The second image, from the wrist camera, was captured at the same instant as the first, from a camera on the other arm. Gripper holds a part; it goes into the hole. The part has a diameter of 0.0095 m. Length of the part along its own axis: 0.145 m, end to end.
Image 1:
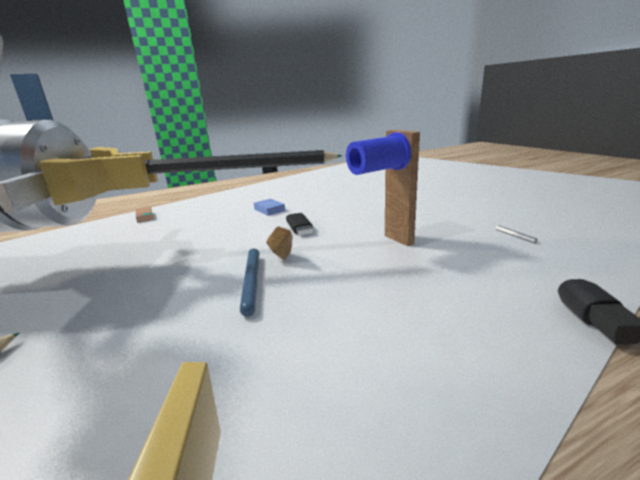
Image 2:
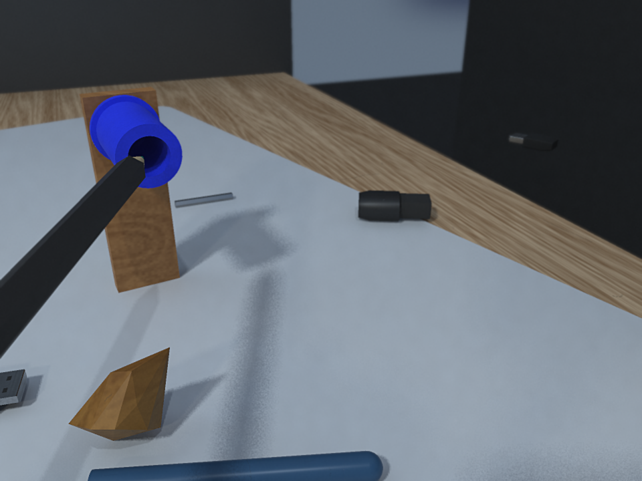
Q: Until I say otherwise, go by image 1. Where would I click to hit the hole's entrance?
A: x=355, y=158

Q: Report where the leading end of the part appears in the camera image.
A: x=341, y=155

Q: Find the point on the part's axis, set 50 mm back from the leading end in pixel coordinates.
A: x=269, y=159

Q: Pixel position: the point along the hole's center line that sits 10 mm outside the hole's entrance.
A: x=343, y=160

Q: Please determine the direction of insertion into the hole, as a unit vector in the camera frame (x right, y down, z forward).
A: [0.86, -0.25, 0.45]

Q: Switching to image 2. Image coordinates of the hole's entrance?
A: x=149, y=156

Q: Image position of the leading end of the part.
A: x=142, y=157

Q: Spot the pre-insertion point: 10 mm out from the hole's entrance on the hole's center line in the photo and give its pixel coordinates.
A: x=156, y=165

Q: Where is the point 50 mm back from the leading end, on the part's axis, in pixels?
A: x=86, y=219

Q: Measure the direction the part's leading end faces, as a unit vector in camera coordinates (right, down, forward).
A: [0.00, -0.44, 0.90]

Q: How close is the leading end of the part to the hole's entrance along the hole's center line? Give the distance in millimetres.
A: 8.3 mm

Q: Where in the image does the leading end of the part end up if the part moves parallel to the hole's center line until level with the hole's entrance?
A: x=136, y=150

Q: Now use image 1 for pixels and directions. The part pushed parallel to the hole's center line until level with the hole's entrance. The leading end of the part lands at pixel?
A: x=351, y=154

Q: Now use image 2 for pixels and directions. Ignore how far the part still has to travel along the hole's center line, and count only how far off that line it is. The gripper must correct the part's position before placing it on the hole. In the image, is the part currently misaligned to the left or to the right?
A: To the left

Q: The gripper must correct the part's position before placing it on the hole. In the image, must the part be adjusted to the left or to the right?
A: To the right

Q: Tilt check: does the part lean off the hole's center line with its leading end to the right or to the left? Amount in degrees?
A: Right, 29°

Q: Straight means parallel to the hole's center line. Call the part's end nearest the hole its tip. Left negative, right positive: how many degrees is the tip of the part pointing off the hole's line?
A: 29°

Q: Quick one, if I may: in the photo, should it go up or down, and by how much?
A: Down, 2.7 mm

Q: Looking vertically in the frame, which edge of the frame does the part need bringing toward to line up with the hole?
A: The bottom edge
